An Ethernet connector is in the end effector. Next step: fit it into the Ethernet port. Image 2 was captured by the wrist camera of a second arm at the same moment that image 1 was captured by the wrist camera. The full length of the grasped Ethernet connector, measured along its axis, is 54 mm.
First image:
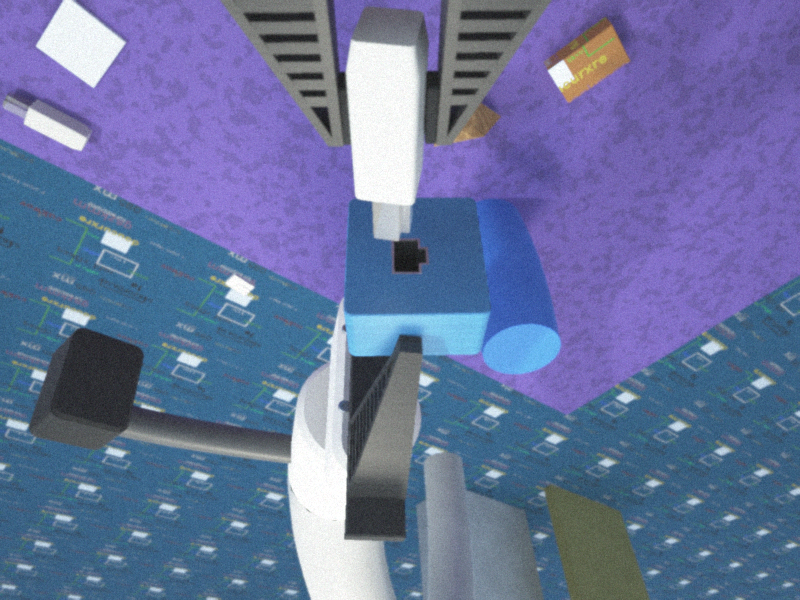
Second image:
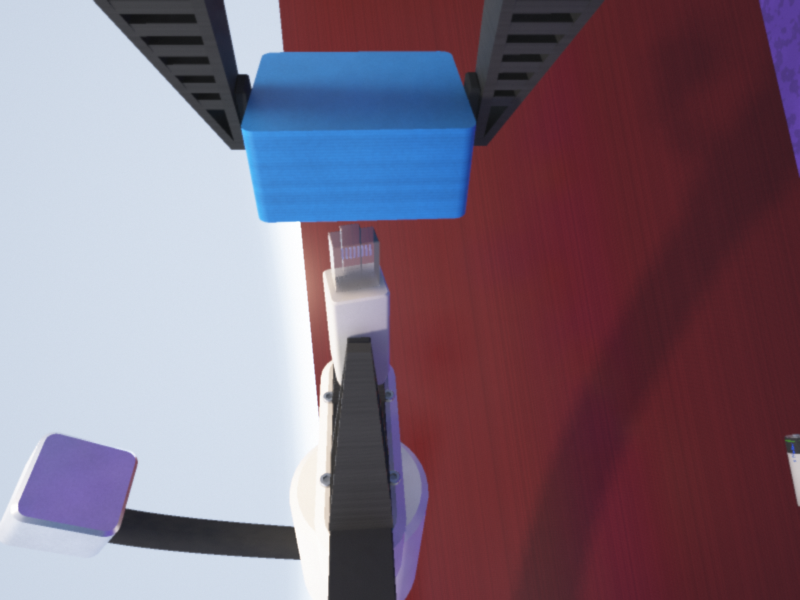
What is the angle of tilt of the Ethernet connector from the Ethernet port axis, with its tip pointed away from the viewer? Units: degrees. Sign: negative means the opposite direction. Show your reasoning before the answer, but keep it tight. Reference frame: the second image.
Tip at (353, 236)
30 mm back along its center line: (357, 320)
If it were straight, that would be at (357, 320)
The difference has a component of 0.0 px away from the viewer
At about 2.52 px/mm, that's 0.0 / 2.52 = 0.0 mm
Its back end leans asin(0.0 / 30) = 0° that way
Answer: 0
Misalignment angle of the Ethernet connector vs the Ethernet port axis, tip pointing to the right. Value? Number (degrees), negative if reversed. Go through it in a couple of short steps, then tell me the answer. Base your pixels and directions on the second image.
Tip at (353, 236)
30 mm back along its center line: (357, 320)
If it were straight, that would be at (357, 320)
The difference has a component of 0.0 px to the right
At about 3.51 px/mm, that's 0.0 / 3.51 = 0.0 mm
Its back end leans asin(0.0 / 30) = 0° that way
Answer: 0
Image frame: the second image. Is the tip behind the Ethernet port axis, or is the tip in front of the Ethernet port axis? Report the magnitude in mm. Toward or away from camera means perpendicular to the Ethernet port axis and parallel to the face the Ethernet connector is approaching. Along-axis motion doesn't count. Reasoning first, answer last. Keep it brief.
The second image: tip at (353, 236), Ethernet port at (354, 178)
The first image: tip at (390, 224), Ethernet port at (406, 255)
Let g be the gap along the axis, d the offset away from the second image's camera, and s the offset to the right in the second image
s ≈ -0.8 mm
In the second image it looks 14.1 mm out along the axis: 0.85 g - 0.52 d = 14.1
In the first image it looks -4.5 mm across the axis (right is positive): 1.0 d - 0.03 s = -4.5
Solving: g = 13.8 mm, d = -4.5 mm
Answer: in front, 4.5 mm
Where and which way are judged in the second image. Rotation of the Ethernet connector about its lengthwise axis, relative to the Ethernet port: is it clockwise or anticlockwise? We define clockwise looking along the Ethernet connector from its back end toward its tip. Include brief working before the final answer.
Across its tip, its midline runs from (330, 239) to (376, 233)
Matched to the Ethernet port, that would run from (329, 237) to (376, 236)
So it's rolled about 11° clockwise
Answer: clockwise
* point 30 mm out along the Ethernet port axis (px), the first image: (408, 175)
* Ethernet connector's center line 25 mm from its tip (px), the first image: (389, 148)
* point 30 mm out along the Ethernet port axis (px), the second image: (358, 273)
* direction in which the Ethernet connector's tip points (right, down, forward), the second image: [0.02, -0.72, -0.69]
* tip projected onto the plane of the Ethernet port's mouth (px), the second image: (351, 188)
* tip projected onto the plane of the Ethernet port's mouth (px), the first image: (390, 258)
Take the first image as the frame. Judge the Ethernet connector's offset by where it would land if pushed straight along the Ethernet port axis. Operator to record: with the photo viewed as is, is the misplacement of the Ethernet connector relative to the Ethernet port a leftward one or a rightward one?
Leftward
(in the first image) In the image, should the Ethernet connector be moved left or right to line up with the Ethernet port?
Right
